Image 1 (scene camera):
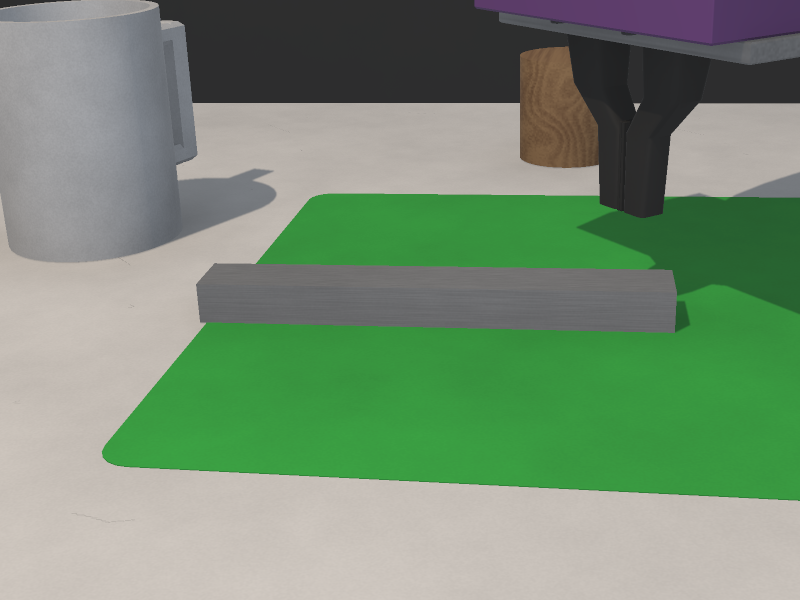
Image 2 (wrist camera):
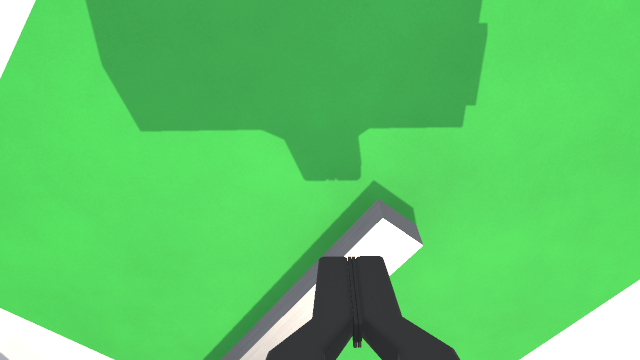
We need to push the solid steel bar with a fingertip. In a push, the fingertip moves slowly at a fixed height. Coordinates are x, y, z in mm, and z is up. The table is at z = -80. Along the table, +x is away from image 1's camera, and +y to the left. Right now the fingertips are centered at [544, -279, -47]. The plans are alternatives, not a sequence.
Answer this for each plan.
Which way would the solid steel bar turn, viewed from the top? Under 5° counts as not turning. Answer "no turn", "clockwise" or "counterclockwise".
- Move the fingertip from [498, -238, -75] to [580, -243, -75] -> counterclockwise
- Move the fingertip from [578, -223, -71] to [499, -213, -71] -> clockwise
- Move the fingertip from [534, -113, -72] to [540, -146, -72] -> no turn
